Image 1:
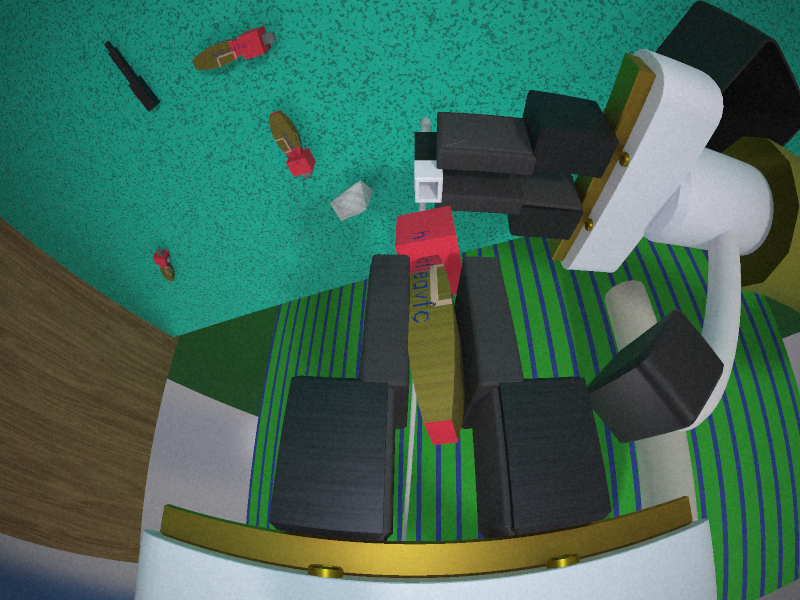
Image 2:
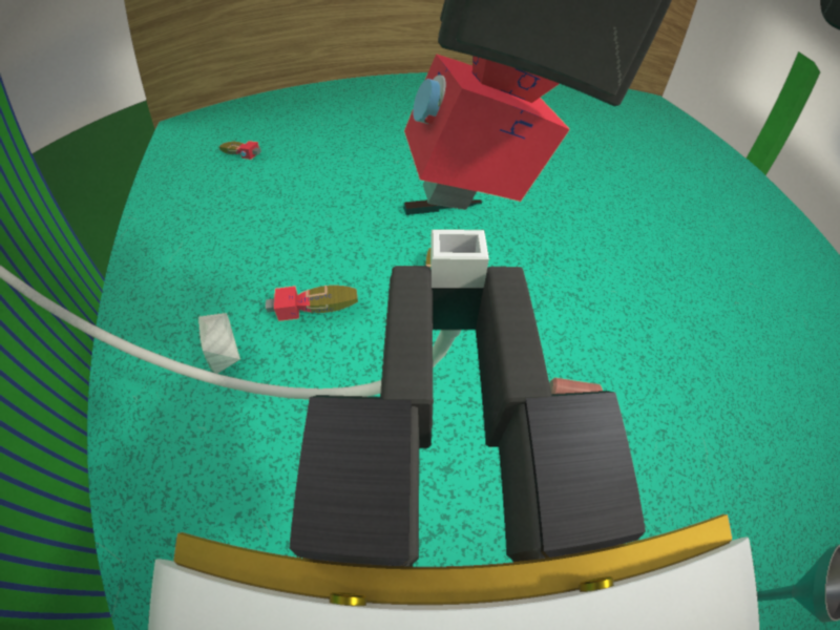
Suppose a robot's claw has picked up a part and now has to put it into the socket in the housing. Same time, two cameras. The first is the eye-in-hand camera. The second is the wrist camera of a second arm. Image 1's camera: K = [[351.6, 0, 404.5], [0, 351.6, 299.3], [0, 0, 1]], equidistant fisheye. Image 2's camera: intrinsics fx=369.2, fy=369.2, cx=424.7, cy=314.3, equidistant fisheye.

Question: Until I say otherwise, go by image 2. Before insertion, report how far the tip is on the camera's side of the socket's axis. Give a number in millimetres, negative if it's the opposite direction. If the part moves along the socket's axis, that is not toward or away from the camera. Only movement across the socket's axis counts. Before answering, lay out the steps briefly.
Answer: Image 2: tip at (444, 198), socket at (459, 242)
Image 1: tip at (429, 224), socket at (428, 191)
Let g be the gap along the axis, d the offset away from image 2's camera, and s the offset to the right in image 2
s ≈ -3.4 mm
In image 2 it looks 7.8 mm out along the axis: 0.75 g + 0.67 d + 0.02 s = 7.8
In image 1 it looks -0.1 mm across the axis (right is positive): -0.99 d + 0.13 s = -0.1
Solving: g = 10.8 mm, d = -0.3 mm
Final answer: 0.3

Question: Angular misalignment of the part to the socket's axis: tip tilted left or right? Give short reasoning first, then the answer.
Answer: Tip at (444, 198)
20 mm back along its center line: (494, 103)
If it were straight, that would be at (447, 93)
The difference has a component of 46.8 px right
At about 6.67 px/mm, that's 46.8 / 6.67 = 7.0 mm
Its back end leans asin(7.0 / 20) = 20° that way, so its tip points left
Final answer: Left

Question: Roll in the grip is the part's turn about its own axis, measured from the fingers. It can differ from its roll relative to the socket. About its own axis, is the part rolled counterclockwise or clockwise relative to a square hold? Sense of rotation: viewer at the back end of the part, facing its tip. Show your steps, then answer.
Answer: Across its tip, its midline runs from (424, 194) to (462, 201)
Square in the fingers, that would run from (424, 191) to (463, 204)
So it's rolled about 15° counterclockwise
Final answer: Counterclockwise

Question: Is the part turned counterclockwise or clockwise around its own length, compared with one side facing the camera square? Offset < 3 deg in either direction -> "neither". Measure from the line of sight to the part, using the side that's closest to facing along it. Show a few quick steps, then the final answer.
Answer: Across its tip, its midline runs from (424, 194) to (462, 201)
Square to the camera, that would run from (425, 188) to (462, 207)
So it's rolled about 29° counterclockwise
Final answer: Counterclockwise

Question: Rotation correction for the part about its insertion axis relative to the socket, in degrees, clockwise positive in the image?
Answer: +12

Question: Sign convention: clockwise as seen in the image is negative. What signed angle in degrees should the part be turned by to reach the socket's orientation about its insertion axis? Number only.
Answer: -12

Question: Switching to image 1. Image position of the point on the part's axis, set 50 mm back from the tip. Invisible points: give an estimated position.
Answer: (437, 355)

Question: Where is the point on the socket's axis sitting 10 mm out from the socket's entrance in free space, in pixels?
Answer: (429, 215)

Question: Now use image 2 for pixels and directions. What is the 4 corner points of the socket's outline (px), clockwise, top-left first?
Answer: (438, 233), (477, 233), (480, 252), (439, 252)

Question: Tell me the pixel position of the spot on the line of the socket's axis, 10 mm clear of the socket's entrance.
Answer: (462, 202)

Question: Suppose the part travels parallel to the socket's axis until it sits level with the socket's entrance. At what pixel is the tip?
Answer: (442, 242)

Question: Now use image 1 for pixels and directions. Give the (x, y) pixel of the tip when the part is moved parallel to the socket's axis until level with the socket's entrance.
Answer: (428, 198)
